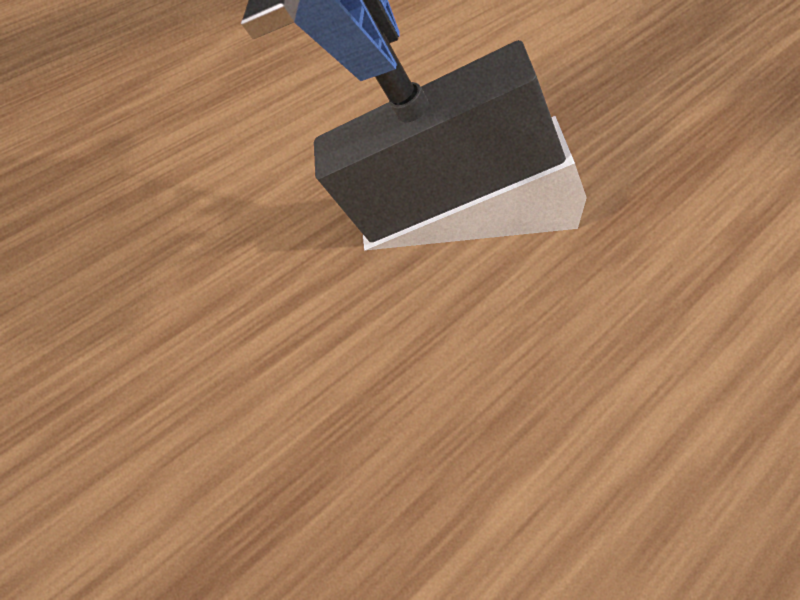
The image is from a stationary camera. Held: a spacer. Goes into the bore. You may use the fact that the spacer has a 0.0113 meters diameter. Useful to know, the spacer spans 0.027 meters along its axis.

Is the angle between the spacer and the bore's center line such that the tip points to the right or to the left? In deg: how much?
0°

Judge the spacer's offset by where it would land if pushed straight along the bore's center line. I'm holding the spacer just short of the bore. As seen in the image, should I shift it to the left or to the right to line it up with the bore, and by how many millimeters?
To the right, 0.9 mm

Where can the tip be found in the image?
(400, 92)

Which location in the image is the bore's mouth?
(404, 94)

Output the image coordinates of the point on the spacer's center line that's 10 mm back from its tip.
(389, 73)

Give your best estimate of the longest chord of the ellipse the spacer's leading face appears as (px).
28

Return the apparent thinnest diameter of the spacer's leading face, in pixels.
16

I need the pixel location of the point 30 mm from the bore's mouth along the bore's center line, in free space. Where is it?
(369, 34)

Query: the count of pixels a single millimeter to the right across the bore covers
2.5

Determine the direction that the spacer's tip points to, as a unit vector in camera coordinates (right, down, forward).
[0.43, 0.50, 0.75]

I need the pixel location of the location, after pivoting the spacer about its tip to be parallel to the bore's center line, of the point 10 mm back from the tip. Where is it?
(389, 73)

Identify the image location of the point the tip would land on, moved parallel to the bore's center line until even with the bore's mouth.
(402, 94)
